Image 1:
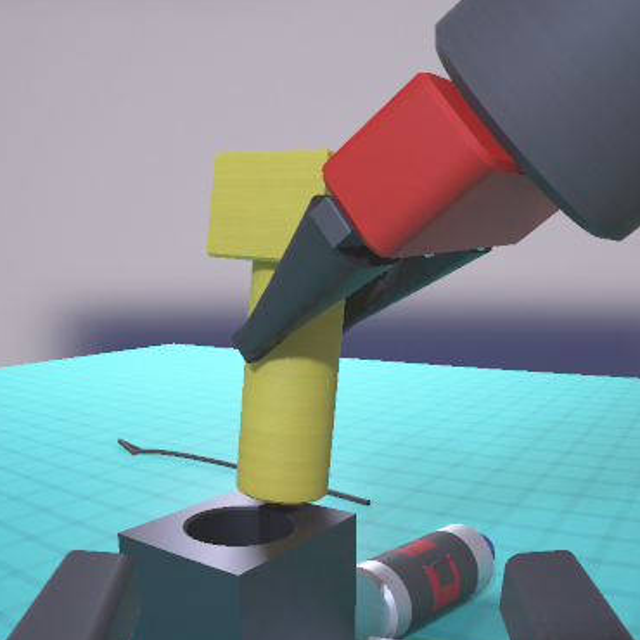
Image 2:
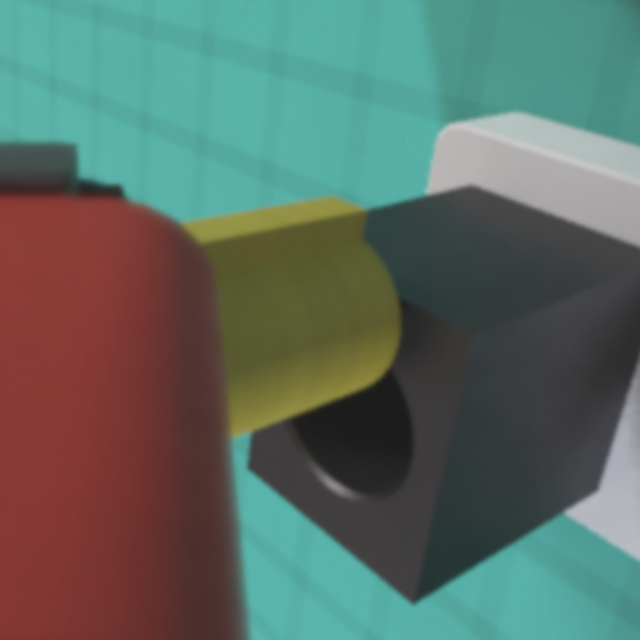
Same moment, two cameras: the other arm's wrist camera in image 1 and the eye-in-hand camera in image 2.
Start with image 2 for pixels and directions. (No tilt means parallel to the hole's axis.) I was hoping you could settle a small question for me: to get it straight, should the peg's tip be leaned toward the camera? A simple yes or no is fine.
Yes
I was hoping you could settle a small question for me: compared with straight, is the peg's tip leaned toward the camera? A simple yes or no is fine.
No
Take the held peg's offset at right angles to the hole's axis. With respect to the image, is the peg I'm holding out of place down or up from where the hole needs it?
up
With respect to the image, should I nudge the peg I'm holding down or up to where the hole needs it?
down
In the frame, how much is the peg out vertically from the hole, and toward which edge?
17 mm, toward the top edge
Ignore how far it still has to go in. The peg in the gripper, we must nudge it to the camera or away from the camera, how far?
Away from the camera, 13 mm.
